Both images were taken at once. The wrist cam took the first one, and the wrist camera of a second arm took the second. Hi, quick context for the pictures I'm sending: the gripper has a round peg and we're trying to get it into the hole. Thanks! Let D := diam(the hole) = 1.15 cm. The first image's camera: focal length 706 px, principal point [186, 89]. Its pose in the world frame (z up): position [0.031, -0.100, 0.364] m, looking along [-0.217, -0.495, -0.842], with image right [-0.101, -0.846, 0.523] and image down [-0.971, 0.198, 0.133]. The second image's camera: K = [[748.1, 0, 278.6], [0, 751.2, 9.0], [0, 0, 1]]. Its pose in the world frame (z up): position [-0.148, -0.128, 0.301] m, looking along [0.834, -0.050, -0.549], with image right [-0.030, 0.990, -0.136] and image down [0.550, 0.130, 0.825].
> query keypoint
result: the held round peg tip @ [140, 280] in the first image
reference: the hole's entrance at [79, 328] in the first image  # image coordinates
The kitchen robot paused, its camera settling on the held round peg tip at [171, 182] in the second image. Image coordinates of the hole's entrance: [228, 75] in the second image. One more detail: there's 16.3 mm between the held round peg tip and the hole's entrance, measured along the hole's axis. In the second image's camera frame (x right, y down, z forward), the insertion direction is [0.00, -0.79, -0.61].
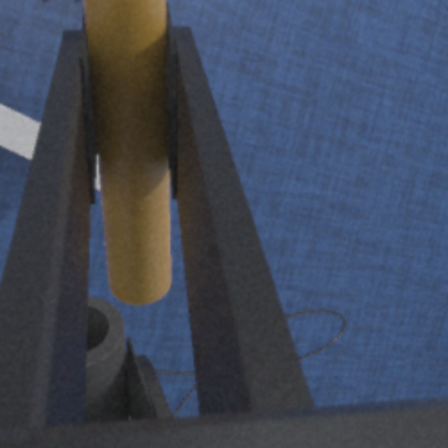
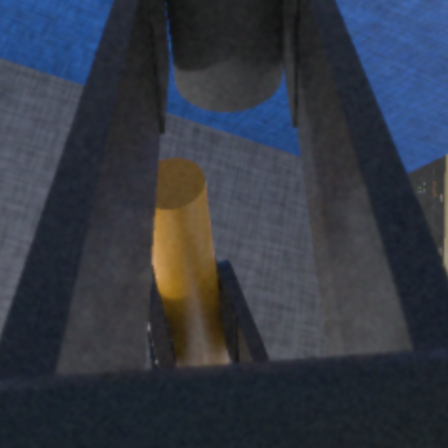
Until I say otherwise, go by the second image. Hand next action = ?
Move the round peg 10.9 mm to the right and 6.6 mm further from the camera. Then push it straight in.
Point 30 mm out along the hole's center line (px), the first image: [67, 207]
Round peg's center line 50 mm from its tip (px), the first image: [126, 28]
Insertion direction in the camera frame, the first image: [-0.01, 0.86, 0.51]
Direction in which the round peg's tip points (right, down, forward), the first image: [0.00, 0.85, 0.53]
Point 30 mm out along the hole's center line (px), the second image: [235, 195]
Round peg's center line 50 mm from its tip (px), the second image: [198, 346]
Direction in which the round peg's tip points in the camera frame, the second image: [-0.02, -0.80, -0.59]
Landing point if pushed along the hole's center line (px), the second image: [162, 112]
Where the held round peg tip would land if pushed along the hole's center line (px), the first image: [142, 343]

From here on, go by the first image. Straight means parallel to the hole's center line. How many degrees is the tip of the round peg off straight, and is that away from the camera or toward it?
2°, away from the camera

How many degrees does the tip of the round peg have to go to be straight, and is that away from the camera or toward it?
2°, toward the camera
